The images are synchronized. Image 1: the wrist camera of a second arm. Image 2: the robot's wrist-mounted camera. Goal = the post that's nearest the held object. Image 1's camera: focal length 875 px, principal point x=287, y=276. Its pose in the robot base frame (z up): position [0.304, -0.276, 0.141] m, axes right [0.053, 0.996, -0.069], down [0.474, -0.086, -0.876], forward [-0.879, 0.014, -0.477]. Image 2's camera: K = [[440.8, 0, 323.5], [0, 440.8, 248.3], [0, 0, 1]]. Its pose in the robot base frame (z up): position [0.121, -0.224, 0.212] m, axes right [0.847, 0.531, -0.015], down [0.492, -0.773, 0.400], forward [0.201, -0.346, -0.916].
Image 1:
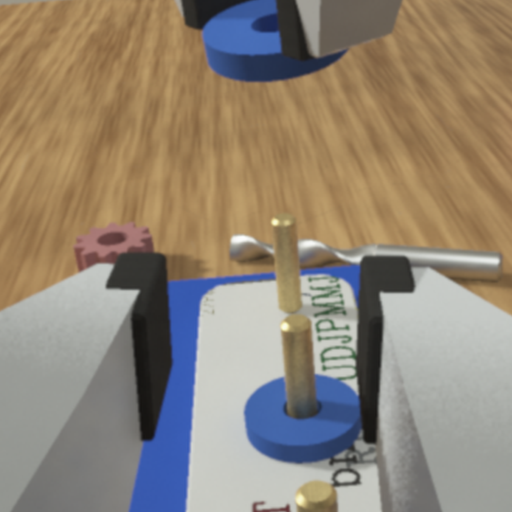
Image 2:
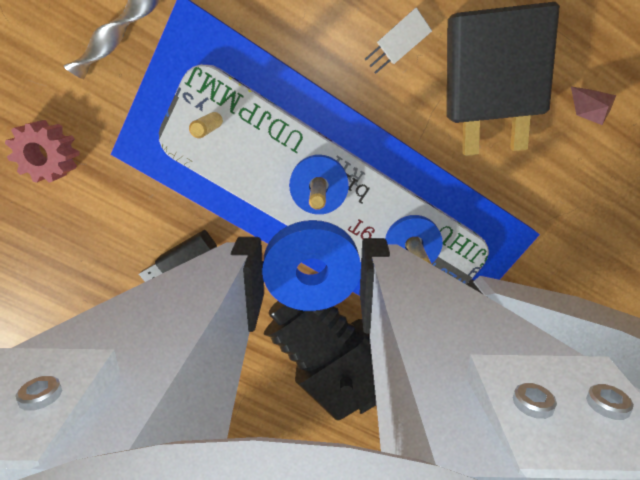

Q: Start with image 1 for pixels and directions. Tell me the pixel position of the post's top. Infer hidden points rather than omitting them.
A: x=295, y=319
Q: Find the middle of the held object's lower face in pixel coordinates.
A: x=279, y=50
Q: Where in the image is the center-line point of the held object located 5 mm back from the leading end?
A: x=275, y=23
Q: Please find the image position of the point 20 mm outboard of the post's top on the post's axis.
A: x=289, y=235
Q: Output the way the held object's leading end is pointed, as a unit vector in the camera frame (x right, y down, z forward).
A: [0.13, 0.78, 0.61]
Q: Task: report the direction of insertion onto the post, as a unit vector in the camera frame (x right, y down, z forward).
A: [0.07, 0.88, 0.48]
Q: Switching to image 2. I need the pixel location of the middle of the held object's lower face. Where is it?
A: x=311, y=261
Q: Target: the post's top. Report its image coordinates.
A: x=317, y=202
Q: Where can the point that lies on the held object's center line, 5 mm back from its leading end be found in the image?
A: x=312, y=271
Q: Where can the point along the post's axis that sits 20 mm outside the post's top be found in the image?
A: x=315, y=219
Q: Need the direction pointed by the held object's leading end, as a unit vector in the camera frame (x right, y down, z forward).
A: [-0.08, -0.53, 0.84]
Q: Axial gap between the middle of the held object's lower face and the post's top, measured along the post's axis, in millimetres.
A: 57.4 mm
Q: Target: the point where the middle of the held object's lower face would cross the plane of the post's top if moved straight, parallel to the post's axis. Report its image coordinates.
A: x=317, y=200
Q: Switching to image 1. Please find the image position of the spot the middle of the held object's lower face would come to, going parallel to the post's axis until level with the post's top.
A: x=299, y=318
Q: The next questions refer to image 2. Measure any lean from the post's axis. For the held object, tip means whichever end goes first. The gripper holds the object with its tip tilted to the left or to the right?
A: The tip is tilted to the left.
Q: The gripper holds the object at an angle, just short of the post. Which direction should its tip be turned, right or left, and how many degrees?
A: Right, 6 degrees
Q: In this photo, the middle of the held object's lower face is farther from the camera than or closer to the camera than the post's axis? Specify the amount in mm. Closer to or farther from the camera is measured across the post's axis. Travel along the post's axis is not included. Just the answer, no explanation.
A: 0.9 mm closer
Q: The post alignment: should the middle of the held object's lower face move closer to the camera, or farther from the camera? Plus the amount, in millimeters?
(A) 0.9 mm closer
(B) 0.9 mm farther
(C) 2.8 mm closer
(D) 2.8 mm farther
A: B
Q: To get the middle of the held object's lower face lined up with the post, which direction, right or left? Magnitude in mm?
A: 0.1 mm right
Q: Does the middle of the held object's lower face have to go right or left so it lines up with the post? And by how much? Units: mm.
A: 0.1 mm right
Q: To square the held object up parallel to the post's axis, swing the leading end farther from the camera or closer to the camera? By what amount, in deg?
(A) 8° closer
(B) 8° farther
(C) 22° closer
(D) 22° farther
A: B
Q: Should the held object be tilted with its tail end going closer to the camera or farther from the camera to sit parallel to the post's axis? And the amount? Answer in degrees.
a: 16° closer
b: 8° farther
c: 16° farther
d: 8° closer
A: d
